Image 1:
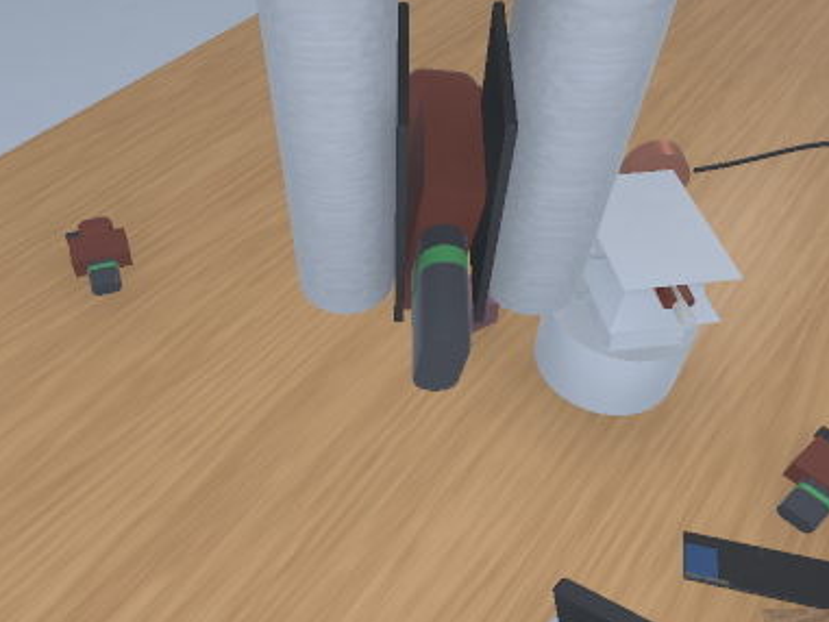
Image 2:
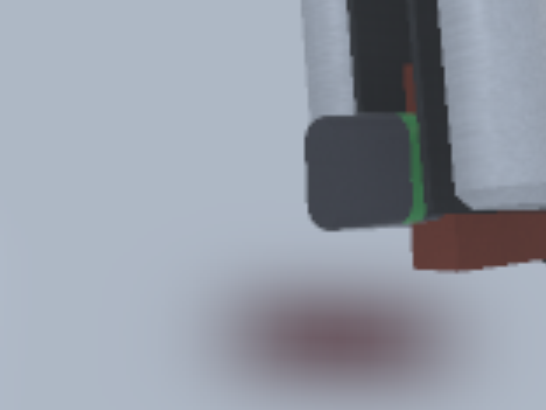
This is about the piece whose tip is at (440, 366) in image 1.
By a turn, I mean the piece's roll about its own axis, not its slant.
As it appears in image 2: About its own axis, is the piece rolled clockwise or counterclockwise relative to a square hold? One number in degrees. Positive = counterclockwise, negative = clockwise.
-7

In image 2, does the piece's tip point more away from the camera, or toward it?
Toward
